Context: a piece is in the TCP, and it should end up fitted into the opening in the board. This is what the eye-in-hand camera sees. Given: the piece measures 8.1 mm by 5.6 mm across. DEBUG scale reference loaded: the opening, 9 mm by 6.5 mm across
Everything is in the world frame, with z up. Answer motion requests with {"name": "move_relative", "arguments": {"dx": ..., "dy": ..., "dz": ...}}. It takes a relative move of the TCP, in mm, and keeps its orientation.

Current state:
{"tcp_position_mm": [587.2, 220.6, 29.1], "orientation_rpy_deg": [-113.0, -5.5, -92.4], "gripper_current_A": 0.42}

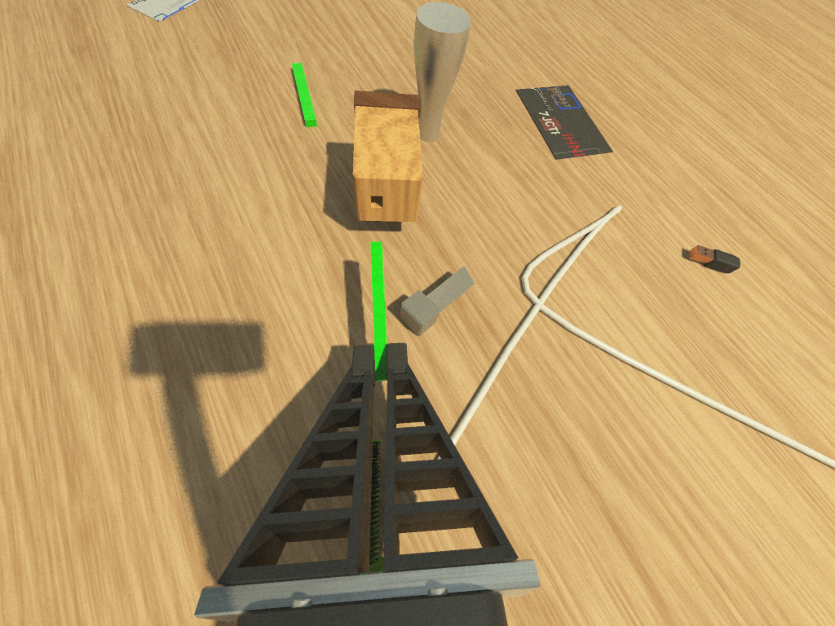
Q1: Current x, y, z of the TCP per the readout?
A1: [587.2, 220.6, 29.1]
